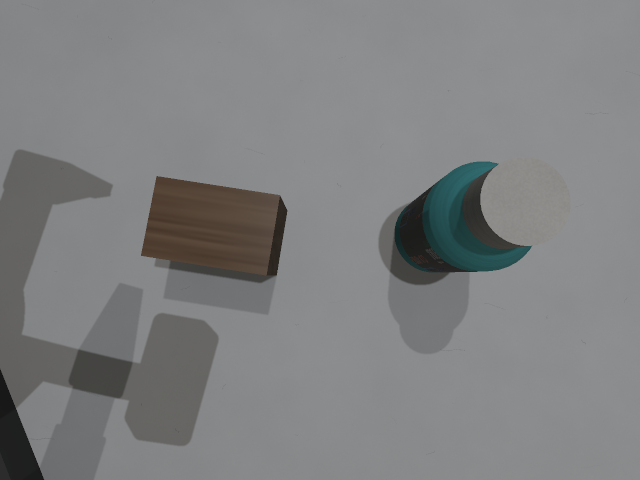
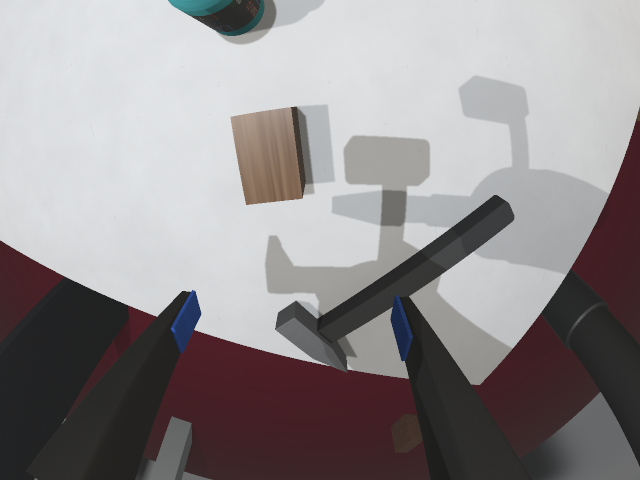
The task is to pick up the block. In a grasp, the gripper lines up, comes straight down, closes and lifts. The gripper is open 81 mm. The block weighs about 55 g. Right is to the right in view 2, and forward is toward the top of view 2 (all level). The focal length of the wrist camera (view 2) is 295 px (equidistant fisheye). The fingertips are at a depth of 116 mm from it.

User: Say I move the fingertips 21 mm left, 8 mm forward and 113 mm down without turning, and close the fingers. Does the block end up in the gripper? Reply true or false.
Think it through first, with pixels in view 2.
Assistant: Open fingertips: [224, 198] and [331, 198]
Their height above the table: 14 mm
Way in: clear.
The fingers overlap it by 29 mm from their tips.
They meet a corner or a slope.
That's too steep for friction to hold.
Answer: false

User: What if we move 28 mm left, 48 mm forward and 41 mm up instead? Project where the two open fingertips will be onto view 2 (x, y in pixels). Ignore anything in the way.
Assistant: [43, 247] and [328, 256]

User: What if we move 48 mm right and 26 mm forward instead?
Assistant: [311, 248] and [508, 250]

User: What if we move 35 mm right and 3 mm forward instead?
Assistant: [279, 300] and [469, 297]

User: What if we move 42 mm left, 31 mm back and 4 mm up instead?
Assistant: [140, 346] and [293, 363]

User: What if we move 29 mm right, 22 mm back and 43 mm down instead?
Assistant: [281, 286] and [420, 287]

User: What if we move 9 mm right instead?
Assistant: [219, 303] and [413, 306]

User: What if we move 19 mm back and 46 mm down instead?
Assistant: [231, 279] and [372, 282]

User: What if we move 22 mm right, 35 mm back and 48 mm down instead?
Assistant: [270, 299] and [403, 300]
